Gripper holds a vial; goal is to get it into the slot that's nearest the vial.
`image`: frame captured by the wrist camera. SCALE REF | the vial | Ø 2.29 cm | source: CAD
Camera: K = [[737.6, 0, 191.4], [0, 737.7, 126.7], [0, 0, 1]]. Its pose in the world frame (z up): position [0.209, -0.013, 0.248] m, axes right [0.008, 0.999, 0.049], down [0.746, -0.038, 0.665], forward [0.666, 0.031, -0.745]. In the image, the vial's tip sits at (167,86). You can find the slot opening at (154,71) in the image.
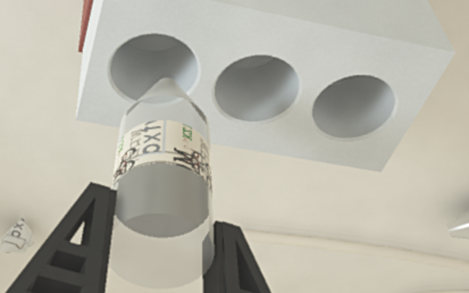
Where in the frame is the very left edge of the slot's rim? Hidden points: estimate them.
(110,72)
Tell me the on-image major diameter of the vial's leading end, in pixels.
21
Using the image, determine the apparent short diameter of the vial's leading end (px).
17
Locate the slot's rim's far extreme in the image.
(155,105)
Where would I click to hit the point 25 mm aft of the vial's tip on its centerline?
(164,142)
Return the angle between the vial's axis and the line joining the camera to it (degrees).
34
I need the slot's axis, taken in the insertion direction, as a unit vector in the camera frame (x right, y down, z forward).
[-0.05, -0.67, 0.75]
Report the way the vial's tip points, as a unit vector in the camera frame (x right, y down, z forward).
[0.00, -0.61, 0.80]
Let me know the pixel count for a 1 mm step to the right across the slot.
3.5
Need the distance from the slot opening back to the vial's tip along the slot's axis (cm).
0.94
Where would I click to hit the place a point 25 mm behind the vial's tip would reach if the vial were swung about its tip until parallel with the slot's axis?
(169,148)
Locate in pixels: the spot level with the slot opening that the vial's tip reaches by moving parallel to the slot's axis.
(166,65)
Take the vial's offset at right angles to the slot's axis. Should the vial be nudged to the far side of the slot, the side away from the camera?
Yes
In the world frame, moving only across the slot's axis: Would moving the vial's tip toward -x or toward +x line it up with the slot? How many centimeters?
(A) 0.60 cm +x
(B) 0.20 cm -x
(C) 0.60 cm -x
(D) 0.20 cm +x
D
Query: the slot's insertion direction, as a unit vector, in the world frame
[0.00, 0.00, -1.00]
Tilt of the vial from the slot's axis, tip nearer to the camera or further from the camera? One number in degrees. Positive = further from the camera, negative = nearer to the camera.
4
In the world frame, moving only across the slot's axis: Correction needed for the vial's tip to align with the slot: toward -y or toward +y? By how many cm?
0.35 cm -y
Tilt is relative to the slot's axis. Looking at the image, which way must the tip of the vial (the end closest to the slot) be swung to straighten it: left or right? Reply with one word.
left
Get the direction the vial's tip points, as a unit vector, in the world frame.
[0.08, 0.05, -1.00]
